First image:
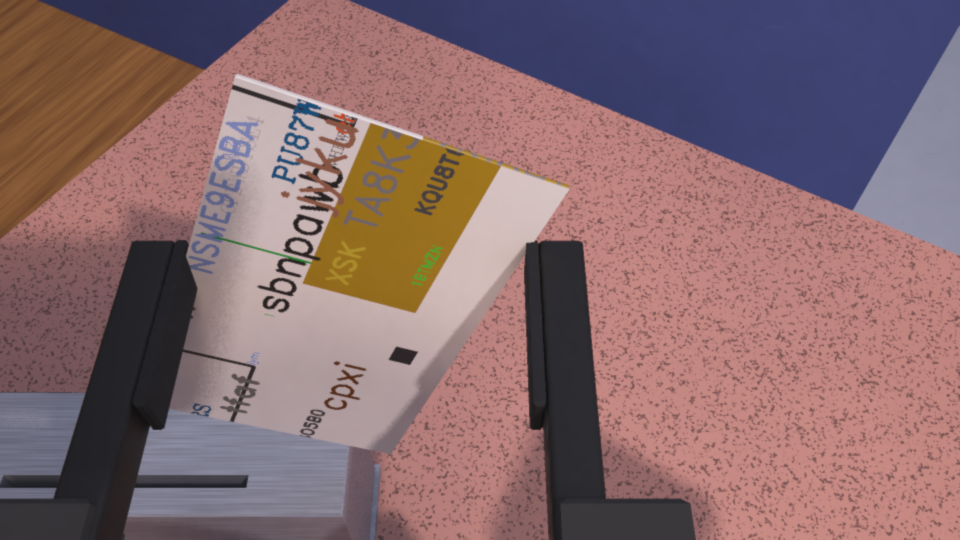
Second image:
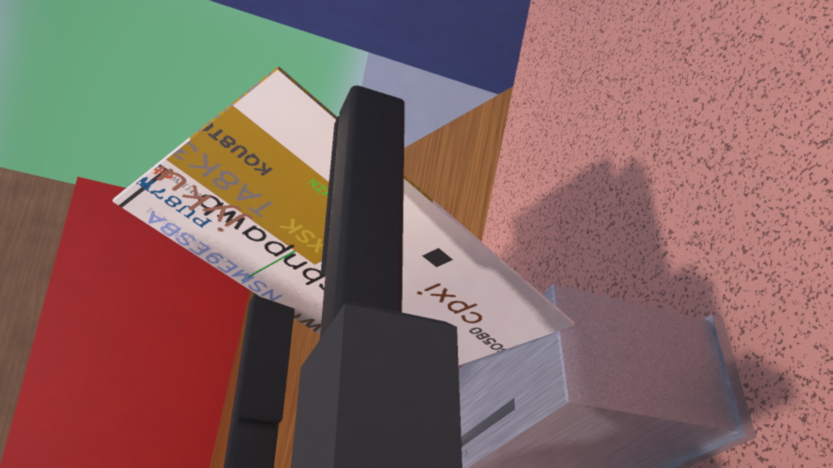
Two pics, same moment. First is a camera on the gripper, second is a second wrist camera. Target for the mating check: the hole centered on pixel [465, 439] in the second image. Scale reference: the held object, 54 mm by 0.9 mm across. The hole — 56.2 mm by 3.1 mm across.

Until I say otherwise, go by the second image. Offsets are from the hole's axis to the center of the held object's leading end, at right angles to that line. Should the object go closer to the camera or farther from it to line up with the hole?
Farther
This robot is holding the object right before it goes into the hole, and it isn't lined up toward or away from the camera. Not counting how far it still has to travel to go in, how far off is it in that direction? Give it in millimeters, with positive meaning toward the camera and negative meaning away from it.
+29.8 mm
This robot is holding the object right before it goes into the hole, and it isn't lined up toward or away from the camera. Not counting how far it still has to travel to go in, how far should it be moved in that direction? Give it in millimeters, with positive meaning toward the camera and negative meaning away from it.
-29.8 mm
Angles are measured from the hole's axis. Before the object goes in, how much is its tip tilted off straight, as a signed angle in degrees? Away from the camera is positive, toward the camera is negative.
+19°
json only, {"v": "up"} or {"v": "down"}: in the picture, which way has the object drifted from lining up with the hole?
{"v": "up"}
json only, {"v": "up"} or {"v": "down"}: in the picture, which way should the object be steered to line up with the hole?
{"v": "down"}
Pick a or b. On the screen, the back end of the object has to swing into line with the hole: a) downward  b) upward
a
